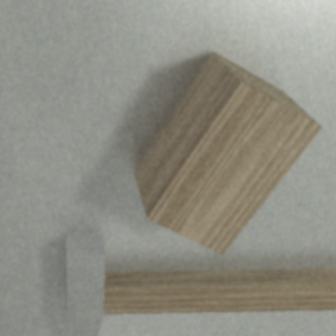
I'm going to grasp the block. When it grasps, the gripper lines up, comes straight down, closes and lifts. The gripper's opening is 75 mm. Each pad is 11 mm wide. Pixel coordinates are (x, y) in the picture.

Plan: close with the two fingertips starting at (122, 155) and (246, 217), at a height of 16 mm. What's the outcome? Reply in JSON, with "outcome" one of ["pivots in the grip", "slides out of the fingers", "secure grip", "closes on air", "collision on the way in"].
{"outcome": "secure grip"}
